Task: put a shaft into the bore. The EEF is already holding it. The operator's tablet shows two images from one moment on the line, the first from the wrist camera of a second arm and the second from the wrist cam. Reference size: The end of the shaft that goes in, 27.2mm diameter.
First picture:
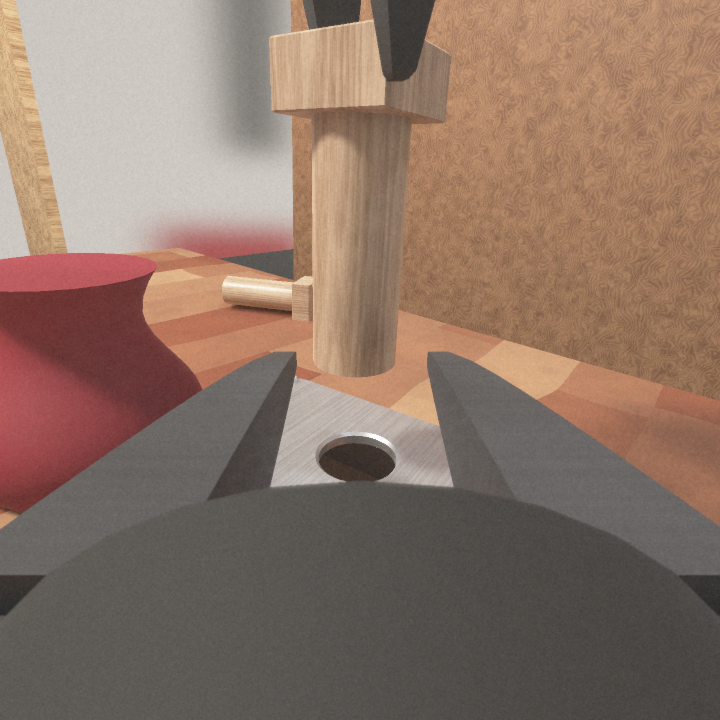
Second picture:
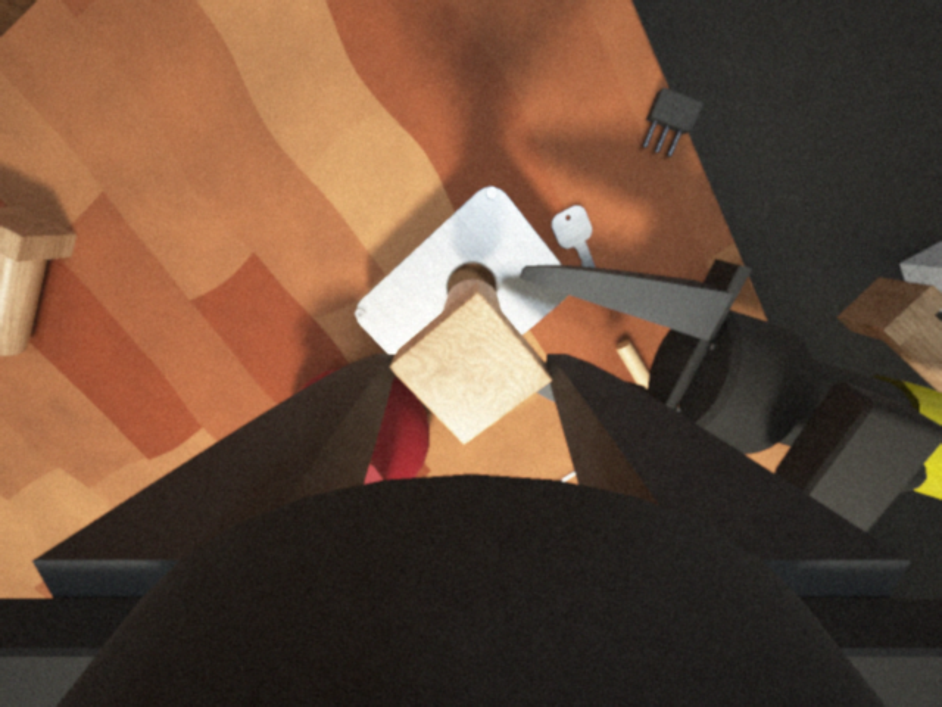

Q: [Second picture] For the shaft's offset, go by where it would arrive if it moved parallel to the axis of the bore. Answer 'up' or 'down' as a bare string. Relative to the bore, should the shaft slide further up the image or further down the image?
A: up
